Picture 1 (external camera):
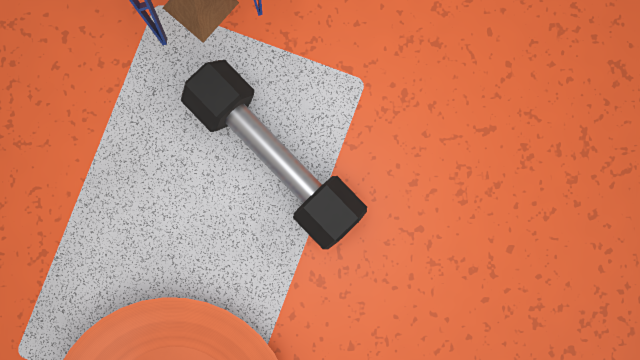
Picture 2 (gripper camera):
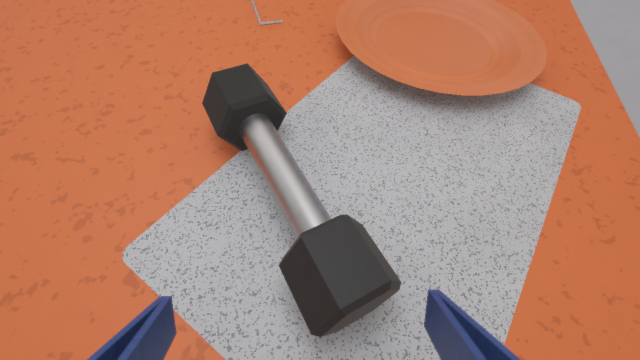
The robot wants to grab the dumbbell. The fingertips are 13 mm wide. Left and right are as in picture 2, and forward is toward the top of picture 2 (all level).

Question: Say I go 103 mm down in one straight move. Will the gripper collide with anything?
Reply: Yes
